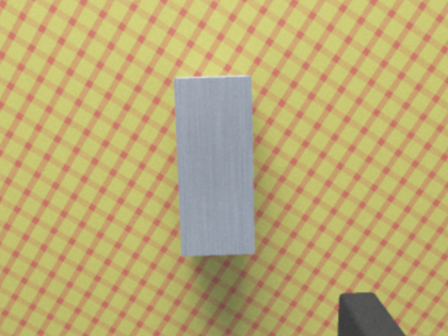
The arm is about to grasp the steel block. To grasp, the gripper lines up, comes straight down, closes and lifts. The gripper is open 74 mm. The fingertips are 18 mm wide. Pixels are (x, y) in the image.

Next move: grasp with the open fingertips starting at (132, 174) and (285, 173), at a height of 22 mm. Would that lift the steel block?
Yes.
